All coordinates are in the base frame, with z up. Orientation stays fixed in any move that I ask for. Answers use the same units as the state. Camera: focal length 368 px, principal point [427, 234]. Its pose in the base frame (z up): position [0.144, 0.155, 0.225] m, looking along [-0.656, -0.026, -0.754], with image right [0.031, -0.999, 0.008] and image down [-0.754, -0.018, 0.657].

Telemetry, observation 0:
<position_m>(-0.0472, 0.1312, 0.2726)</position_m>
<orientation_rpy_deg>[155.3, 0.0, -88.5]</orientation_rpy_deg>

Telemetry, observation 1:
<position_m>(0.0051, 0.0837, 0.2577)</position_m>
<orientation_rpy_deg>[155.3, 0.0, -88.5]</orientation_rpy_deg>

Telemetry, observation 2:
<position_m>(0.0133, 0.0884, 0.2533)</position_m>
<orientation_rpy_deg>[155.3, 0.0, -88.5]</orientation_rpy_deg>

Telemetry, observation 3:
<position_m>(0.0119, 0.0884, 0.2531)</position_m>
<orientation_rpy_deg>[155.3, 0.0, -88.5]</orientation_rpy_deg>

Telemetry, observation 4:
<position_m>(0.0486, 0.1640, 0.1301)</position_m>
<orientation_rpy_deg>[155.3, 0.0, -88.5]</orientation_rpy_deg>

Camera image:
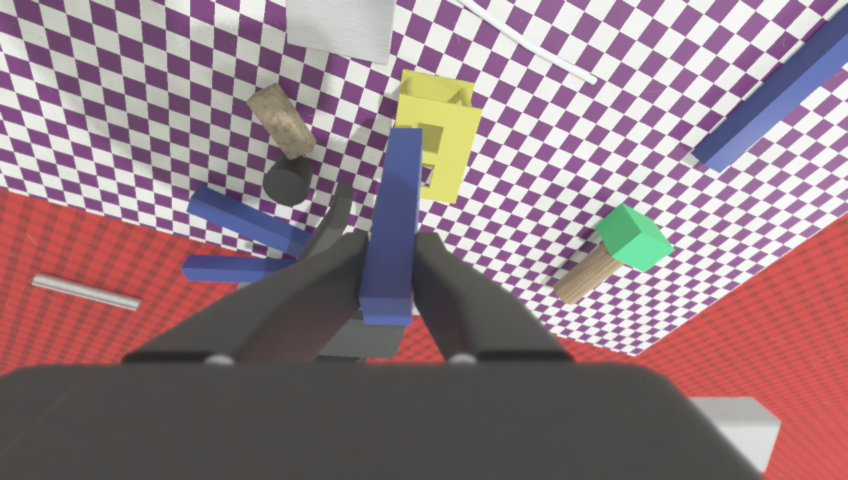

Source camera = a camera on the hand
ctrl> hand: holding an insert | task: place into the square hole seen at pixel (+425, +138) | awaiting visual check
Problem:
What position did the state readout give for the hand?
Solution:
(0.0486, 0.1640, 0.1301)
